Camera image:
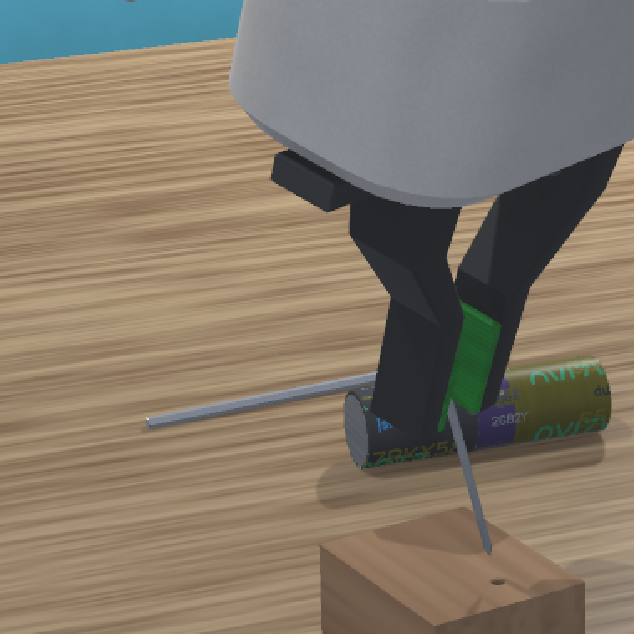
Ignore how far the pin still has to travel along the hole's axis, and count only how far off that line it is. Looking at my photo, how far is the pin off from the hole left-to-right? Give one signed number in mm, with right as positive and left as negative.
-1.5 mm
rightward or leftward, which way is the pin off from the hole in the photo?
leftward
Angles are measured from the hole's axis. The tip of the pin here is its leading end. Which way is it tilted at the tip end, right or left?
right
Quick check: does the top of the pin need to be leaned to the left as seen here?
No.
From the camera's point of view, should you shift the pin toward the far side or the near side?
The near side
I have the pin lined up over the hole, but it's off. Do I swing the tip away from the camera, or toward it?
Toward the camera.
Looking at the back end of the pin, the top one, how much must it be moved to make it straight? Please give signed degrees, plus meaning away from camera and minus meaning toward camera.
+19°
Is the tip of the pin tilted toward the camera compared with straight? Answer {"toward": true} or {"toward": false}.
{"toward": false}
